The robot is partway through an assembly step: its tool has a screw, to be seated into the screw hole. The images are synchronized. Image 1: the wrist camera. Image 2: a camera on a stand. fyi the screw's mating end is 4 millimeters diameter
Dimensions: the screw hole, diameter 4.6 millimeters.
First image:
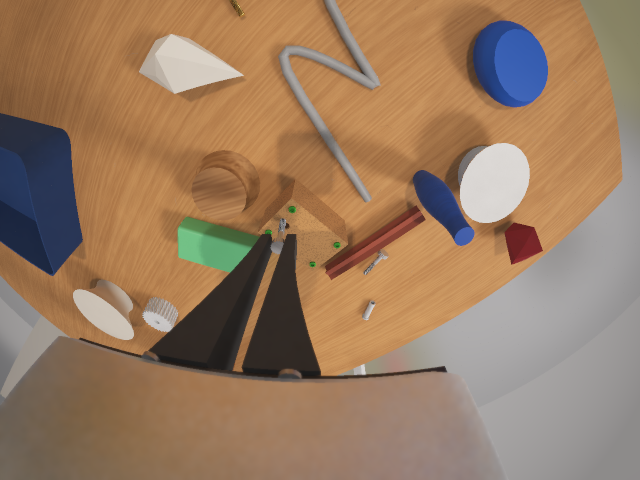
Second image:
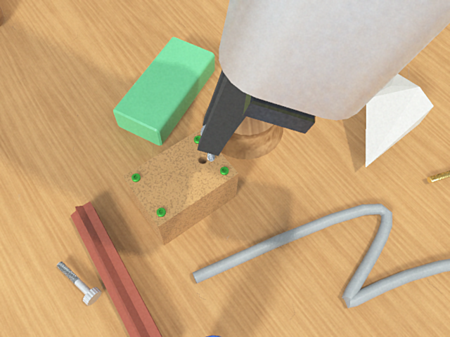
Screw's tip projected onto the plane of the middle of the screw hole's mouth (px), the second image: (211, 158)
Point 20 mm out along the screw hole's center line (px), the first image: (281, 244)
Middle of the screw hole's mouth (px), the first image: (285, 226)
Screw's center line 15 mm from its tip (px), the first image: (280, 233)
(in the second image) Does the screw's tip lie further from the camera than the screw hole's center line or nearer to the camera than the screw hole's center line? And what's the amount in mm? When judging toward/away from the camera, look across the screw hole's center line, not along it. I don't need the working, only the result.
0.4 mm further
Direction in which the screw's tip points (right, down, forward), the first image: [-0.03, -0.60, 0.80]
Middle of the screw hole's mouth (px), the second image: (202, 159)
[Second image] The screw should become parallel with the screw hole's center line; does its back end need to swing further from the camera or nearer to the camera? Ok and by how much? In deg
Can't tell exactly from this view: probably between 14.0° nearer and 18.0° further. A closer look or another angle would help.
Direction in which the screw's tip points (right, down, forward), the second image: [-0.01, 0.44, 0.90]
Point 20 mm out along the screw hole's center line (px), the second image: (201, 140)
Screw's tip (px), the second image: (211, 158)
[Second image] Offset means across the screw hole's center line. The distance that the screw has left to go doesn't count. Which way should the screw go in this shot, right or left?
It should go left.
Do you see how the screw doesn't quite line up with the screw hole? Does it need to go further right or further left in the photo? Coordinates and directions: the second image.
It needs to go further left.
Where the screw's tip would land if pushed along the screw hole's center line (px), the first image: (283, 220)
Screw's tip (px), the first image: (282, 220)
